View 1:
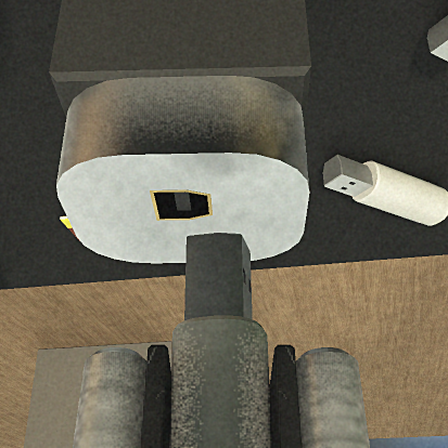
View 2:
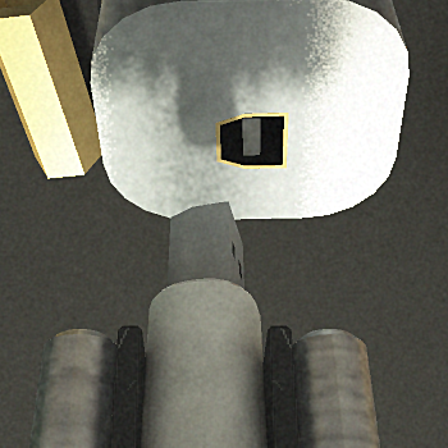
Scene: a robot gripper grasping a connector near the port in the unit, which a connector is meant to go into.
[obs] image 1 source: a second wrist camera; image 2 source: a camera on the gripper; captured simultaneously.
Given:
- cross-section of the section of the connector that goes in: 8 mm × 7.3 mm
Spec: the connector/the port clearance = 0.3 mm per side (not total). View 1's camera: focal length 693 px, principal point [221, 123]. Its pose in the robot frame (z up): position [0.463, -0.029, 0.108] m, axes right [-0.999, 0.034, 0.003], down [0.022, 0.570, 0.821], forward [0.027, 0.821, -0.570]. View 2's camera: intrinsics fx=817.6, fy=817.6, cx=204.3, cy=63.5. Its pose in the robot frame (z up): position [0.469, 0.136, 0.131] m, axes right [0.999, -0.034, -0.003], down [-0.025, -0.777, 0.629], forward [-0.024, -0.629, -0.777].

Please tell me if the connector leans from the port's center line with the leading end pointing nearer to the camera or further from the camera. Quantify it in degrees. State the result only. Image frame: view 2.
0°
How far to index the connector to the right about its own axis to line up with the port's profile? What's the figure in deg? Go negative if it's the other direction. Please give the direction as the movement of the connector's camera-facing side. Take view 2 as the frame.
12
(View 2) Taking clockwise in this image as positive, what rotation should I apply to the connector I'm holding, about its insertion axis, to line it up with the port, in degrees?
+12°
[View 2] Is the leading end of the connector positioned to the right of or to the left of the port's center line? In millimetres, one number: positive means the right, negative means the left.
-5.9
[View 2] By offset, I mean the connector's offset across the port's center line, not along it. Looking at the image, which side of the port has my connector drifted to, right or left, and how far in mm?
Left, 5.9 mm
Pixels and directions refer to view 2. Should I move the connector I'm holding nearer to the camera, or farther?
I should move it nearer.
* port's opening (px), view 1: [182, 205]
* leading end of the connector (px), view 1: [220, 244]
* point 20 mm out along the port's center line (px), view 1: [178, 336]
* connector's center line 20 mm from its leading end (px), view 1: [220, 396]
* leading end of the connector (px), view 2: [206, 226]
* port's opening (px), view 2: [251, 141]
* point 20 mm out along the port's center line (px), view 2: [259, 274]
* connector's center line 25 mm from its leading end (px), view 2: [205, 428]
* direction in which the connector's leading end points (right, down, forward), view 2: [0.01, -0.62, 0.78]
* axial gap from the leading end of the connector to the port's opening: 9.0 mm
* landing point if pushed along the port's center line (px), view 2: [206, 171]
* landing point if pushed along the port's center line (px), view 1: [219, 187]
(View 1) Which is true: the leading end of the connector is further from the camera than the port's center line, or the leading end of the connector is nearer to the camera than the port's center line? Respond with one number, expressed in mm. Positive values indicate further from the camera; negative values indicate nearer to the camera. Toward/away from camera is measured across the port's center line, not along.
-5.6
